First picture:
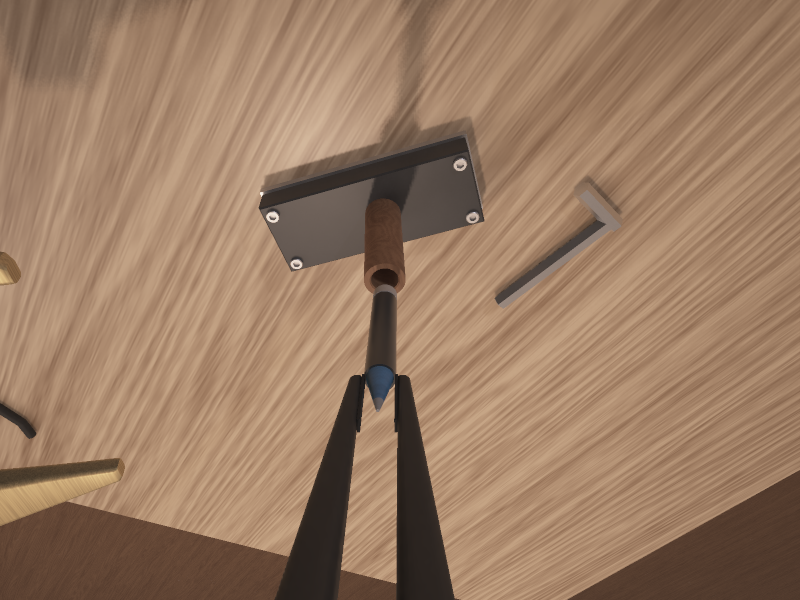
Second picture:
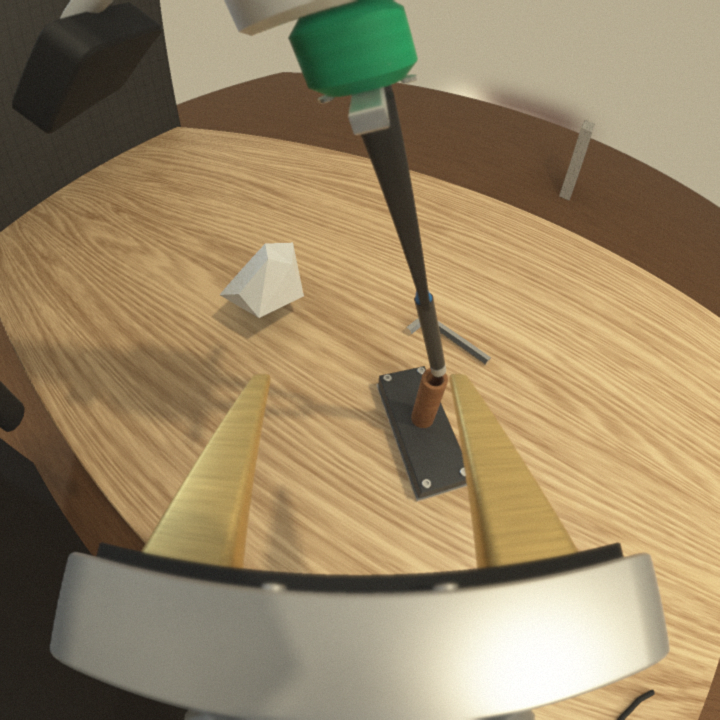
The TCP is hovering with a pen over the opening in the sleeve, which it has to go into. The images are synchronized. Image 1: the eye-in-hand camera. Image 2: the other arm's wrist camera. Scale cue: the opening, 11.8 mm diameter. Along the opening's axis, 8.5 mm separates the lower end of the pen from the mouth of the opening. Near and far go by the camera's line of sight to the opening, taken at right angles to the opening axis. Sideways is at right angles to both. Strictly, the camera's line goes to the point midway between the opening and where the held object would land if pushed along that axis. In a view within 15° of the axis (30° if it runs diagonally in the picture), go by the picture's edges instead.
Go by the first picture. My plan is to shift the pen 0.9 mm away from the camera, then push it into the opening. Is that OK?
No. That move goes the wrong way. Tilt the pen's back end 17 degrees away from the camera, pivoting on its leading end. Move the pen 0.9 mm toward the camera. Then guide it straight in.
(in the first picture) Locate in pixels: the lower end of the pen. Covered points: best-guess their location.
[385, 294]
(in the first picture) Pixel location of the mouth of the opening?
[384, 280]
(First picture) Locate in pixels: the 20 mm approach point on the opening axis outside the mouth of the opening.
[385, 311]
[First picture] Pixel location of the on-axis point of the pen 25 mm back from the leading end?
[383, 319]
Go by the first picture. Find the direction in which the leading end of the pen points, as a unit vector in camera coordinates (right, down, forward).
[0.00, -0.38, 0.92]
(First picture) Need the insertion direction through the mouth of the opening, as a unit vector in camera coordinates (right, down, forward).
[-0.04, -0.64, 0.77]
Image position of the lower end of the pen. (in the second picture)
[438, 371]
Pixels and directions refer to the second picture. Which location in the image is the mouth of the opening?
[435, 378]
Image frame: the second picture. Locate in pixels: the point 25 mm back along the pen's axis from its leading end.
[434, 348]
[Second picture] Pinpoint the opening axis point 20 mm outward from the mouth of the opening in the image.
[440, 360]
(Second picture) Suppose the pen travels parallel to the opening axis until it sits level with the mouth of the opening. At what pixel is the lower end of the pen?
[436, 378]
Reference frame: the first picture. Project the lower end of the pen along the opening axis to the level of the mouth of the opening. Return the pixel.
[384, 282]
